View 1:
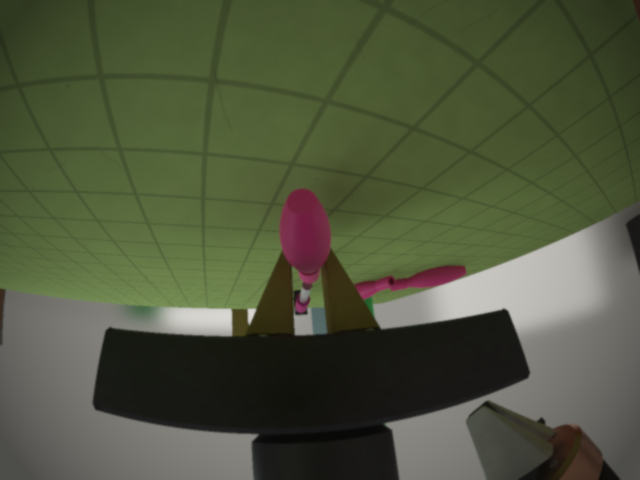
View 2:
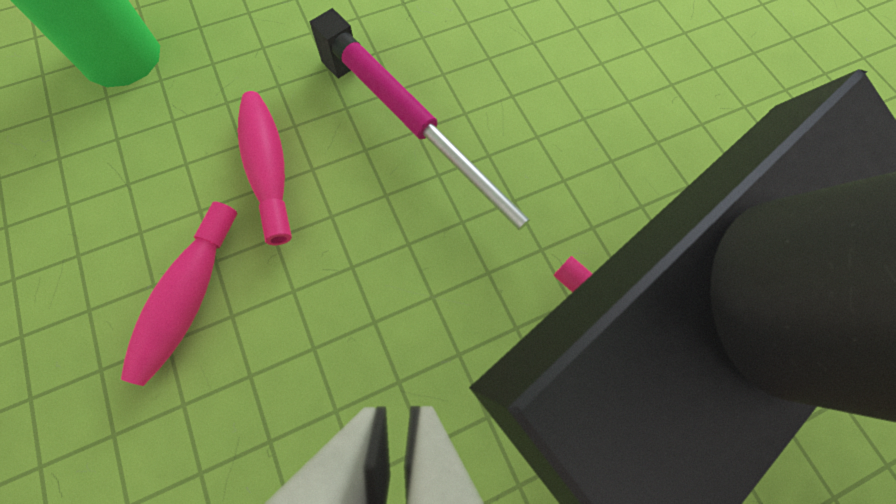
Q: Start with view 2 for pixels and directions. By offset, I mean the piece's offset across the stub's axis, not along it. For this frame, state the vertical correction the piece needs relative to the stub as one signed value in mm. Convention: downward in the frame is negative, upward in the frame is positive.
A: +1 mm
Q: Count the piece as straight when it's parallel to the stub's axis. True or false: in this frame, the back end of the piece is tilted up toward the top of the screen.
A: True
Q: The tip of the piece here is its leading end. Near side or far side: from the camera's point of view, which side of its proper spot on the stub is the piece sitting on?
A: Far side
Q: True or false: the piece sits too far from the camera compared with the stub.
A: True
